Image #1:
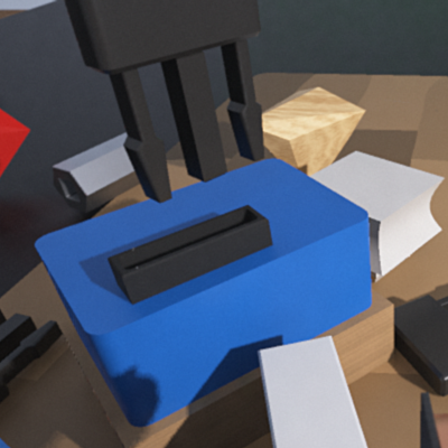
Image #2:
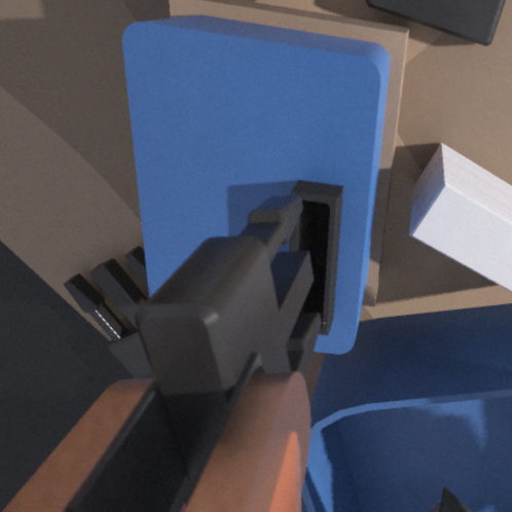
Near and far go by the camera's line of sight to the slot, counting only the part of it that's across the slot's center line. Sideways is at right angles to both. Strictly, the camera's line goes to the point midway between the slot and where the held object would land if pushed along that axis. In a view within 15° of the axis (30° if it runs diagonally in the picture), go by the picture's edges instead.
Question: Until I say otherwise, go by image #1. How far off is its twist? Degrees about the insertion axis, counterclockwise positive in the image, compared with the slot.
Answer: +11
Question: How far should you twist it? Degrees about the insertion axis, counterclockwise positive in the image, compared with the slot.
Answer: -11
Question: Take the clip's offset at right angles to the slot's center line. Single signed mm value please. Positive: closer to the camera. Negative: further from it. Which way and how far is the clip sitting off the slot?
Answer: -2.9
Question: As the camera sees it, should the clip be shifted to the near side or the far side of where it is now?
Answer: the near side
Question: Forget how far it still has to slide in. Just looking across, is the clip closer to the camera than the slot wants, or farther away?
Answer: farther away
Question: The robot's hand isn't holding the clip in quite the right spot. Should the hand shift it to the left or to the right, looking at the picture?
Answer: It should shift it to the left.
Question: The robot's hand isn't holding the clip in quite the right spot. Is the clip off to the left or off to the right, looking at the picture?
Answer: It's off to the right.
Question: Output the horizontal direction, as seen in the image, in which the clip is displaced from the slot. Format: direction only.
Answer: right
